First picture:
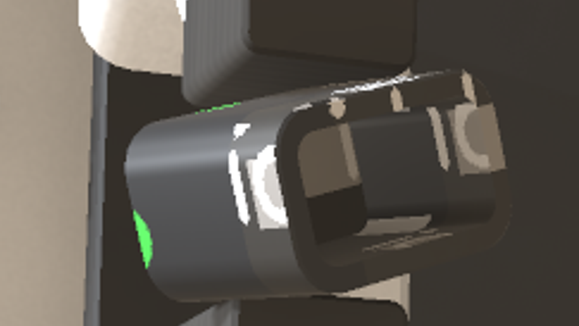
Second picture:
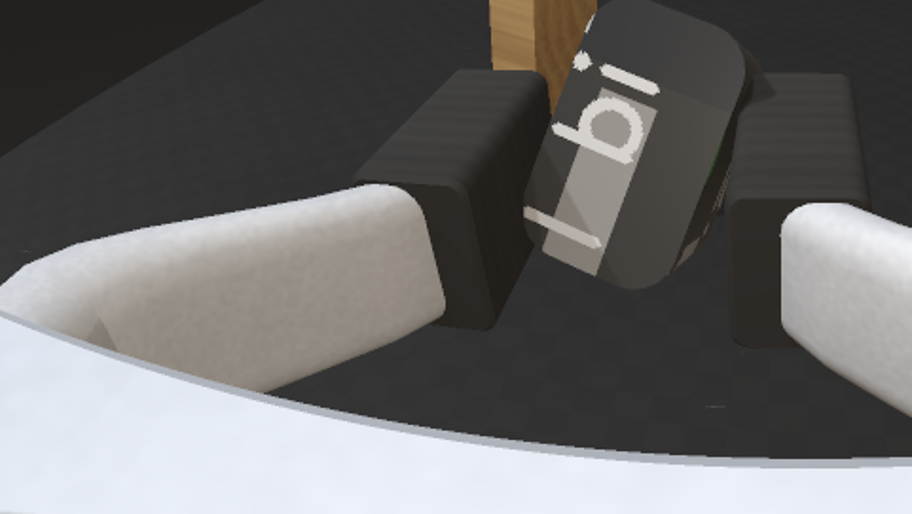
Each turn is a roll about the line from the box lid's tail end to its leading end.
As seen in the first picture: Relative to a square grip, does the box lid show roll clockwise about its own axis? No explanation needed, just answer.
No
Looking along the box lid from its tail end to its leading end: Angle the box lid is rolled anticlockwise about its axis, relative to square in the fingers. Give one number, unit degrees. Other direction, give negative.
-21
